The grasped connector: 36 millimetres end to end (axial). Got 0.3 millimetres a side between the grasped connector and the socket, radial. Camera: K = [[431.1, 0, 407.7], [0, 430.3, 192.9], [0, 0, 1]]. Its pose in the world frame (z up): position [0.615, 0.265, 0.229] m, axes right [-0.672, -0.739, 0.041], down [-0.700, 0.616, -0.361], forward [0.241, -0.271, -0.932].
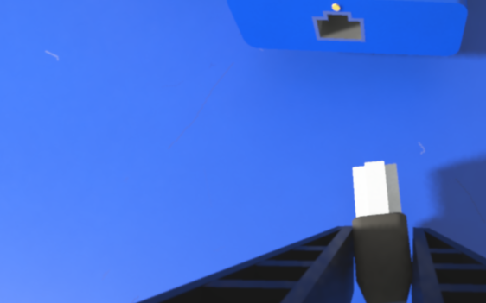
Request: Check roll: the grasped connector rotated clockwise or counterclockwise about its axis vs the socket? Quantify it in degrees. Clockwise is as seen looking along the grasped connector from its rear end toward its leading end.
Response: 1° counterclockwise
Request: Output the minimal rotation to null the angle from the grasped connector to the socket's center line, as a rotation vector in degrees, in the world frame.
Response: [0, 0, -7]
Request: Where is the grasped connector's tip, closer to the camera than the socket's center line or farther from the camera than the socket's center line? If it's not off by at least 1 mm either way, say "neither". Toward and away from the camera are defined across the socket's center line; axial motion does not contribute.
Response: farther
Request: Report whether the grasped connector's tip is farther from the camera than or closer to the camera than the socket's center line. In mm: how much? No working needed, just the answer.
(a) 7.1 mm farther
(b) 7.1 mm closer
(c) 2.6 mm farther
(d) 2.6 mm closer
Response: a
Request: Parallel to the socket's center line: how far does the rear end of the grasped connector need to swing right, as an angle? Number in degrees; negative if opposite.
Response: -7
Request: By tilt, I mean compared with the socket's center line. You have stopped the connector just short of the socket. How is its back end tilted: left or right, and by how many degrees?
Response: Right, 7°
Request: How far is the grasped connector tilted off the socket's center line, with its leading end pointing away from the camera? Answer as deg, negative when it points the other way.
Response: 1
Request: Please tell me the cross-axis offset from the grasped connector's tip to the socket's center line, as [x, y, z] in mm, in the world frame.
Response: [8.0, 8.6, 8.4]
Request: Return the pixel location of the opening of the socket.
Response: (339, 29)
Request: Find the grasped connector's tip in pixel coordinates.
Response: (375, 170)
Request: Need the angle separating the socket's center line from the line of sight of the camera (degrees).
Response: 49
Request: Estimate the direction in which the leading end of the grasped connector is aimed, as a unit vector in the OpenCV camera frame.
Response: [-0.11, -0.93, 0.36]
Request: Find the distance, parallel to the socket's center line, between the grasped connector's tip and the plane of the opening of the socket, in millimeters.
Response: 40.5 mm
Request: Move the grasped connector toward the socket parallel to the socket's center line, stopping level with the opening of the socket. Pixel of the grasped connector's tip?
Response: (380, 50)
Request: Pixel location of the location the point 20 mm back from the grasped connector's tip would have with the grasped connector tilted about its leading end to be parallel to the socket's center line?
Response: (371, 240)
